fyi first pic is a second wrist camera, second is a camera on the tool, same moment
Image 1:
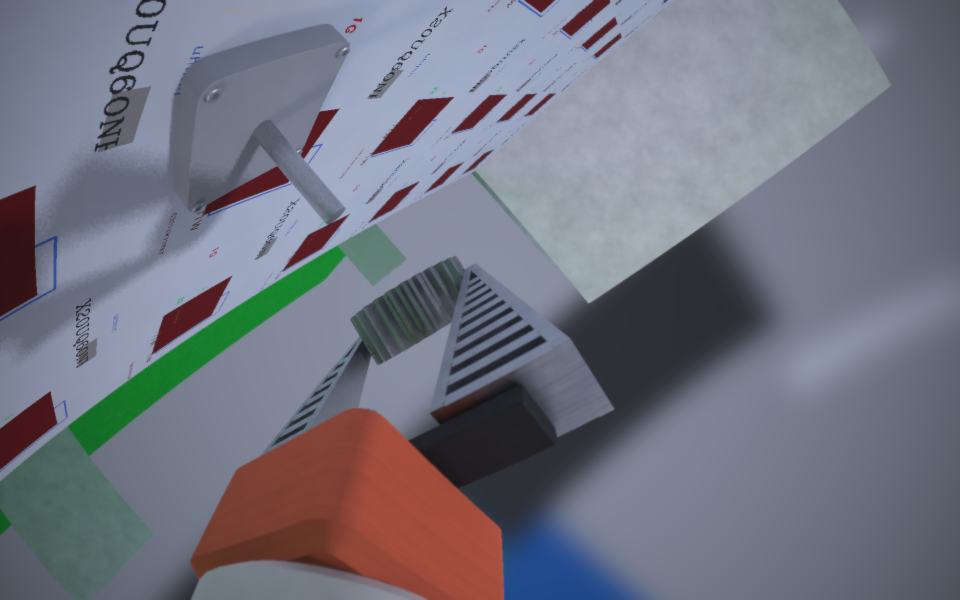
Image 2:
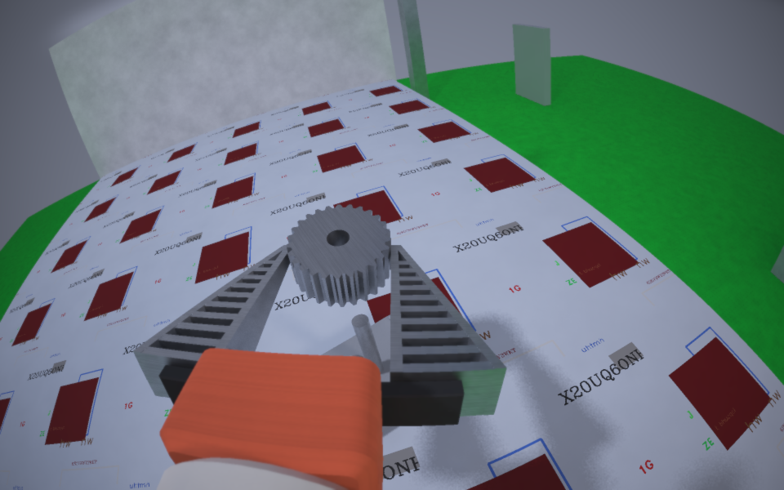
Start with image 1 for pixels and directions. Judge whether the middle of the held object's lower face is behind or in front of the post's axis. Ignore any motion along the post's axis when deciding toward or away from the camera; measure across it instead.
behind

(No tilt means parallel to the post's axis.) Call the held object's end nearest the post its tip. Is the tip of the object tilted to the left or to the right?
The tip is tilted to the right.

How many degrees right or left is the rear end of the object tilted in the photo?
11.0° left.

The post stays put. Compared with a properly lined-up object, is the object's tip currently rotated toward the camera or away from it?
The tip is rotated 4.0° away from the camera.

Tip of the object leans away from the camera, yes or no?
Yes

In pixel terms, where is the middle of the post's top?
[335, 216]

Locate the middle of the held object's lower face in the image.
[403, 288]

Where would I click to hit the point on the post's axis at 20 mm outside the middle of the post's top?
[367, 252]

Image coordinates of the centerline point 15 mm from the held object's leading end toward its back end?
[422, 319]

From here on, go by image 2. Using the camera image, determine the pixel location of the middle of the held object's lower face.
[342, 267]

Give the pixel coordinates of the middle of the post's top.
[360, 320]

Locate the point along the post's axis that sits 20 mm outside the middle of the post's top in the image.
[352, 297]

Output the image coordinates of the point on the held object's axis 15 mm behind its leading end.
[339, 247]

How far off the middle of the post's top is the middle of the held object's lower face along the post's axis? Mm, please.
40.9 mm

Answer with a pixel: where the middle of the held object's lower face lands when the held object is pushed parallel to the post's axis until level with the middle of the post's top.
[358, 318]

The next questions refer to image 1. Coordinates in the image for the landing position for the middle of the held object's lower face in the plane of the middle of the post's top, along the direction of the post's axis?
[339, 214]

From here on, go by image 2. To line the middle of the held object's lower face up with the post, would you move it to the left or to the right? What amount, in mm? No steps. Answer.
0.2 mm right

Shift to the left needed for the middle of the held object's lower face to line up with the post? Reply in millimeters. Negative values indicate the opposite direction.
-0.2

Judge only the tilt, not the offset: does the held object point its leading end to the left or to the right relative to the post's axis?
left
